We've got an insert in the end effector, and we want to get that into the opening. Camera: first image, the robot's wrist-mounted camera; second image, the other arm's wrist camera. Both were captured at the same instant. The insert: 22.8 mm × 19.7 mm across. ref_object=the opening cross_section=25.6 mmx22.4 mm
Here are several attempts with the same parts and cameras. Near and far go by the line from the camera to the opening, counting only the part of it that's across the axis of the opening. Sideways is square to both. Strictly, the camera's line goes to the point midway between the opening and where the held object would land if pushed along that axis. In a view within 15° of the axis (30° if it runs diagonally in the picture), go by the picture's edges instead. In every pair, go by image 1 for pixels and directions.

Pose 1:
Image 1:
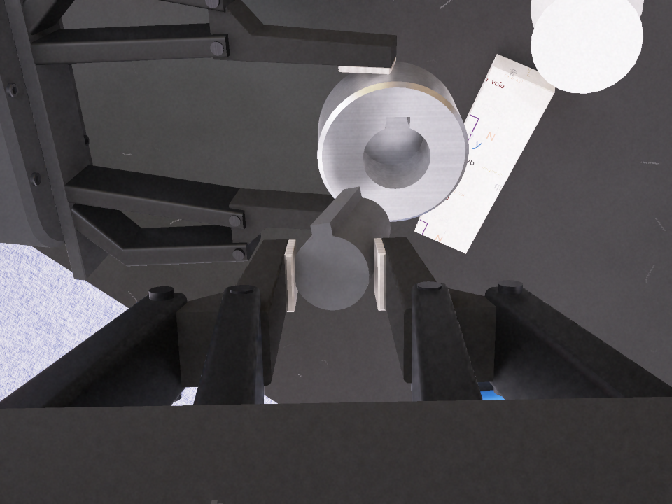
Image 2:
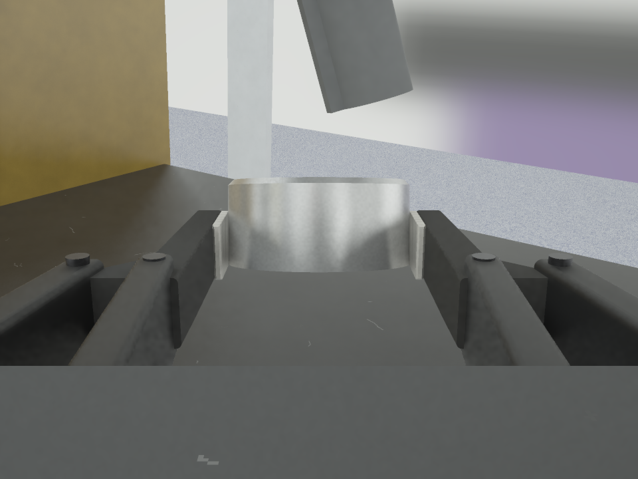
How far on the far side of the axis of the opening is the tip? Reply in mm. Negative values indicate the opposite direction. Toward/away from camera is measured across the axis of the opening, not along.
12.5
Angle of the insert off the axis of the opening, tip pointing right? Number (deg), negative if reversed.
9
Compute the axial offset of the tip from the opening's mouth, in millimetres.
20.5

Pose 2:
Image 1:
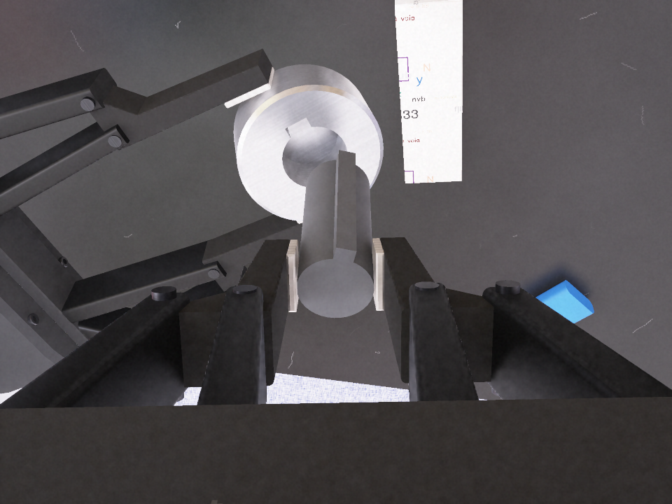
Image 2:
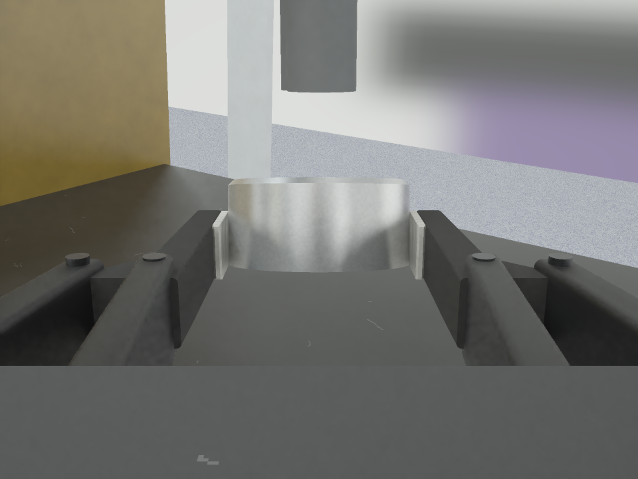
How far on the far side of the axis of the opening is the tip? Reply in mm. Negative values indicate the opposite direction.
-0.1
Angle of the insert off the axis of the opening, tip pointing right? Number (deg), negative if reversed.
12
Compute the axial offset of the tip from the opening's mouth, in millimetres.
25.4

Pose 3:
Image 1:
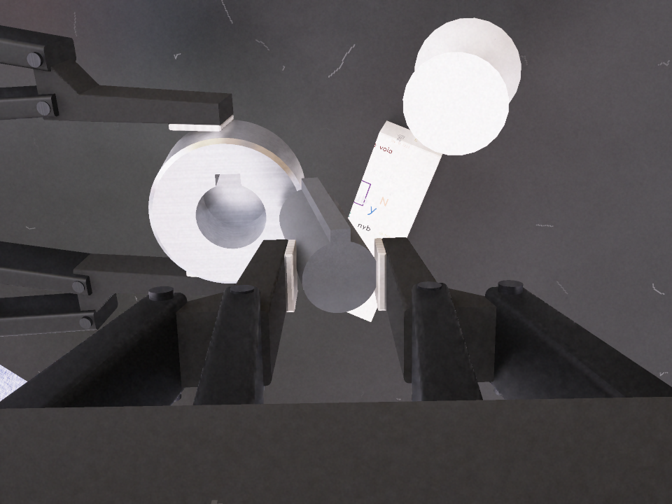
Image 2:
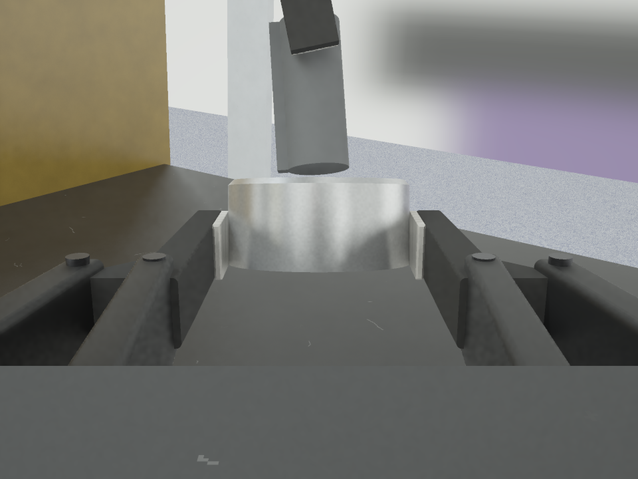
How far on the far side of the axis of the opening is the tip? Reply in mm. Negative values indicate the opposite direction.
-4.0
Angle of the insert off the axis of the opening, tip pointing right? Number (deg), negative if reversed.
-8
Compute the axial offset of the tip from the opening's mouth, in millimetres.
4.4

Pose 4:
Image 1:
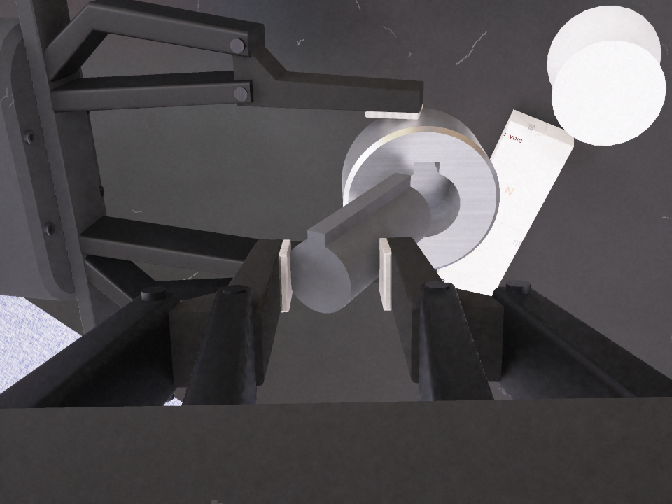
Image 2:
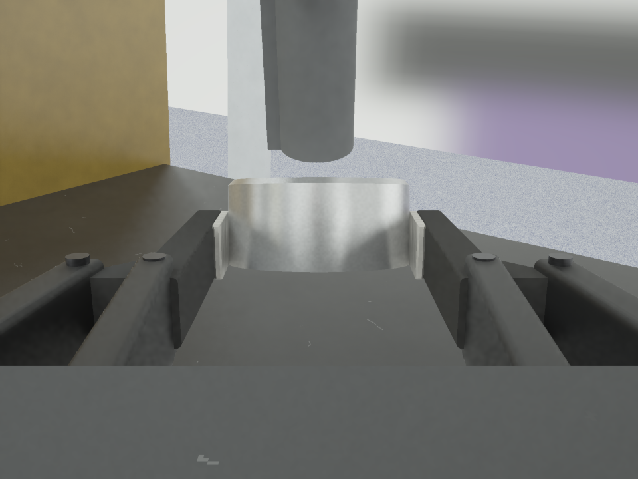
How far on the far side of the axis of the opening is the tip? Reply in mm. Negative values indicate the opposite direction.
-3.3
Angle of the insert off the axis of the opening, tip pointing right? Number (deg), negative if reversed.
30
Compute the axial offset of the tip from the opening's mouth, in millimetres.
9.1

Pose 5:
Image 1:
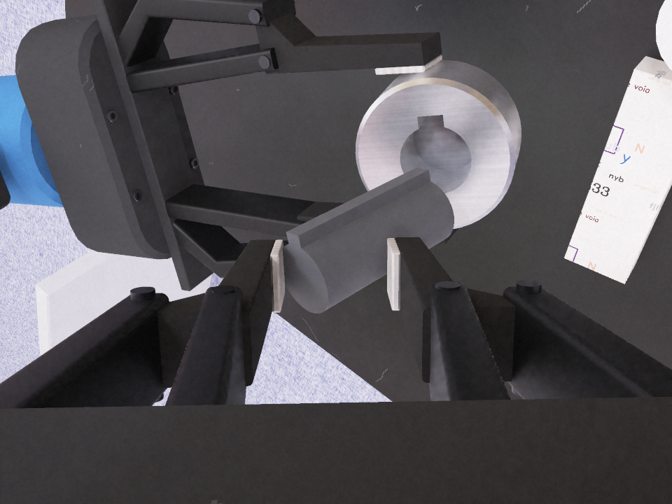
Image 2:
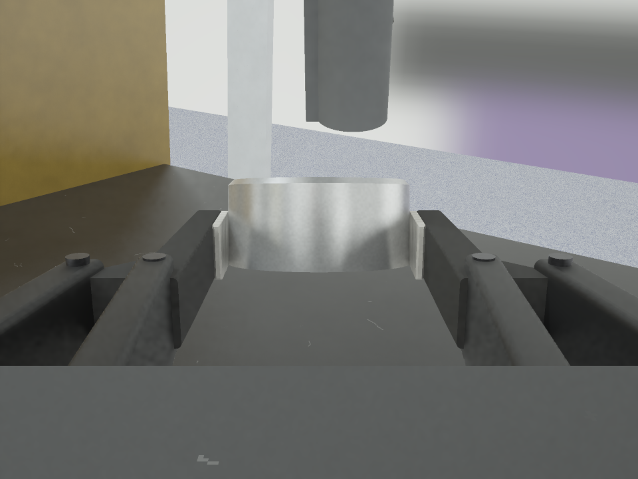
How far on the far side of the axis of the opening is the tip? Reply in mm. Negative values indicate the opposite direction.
7.5
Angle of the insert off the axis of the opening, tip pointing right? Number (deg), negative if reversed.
26
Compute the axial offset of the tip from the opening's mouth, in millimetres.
17.6

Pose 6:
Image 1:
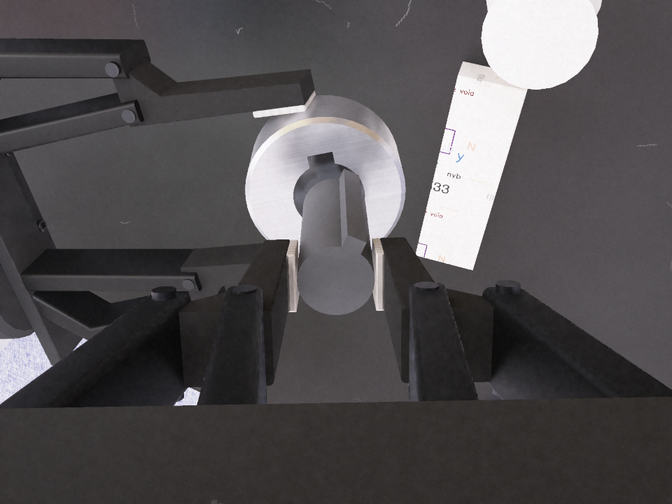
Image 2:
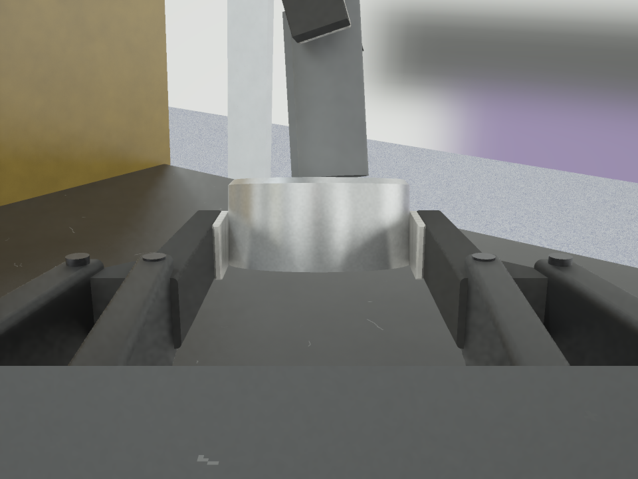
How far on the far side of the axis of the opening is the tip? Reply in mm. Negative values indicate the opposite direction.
3.6
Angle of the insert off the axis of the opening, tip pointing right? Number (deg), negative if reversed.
0
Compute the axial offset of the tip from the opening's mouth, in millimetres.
0.8
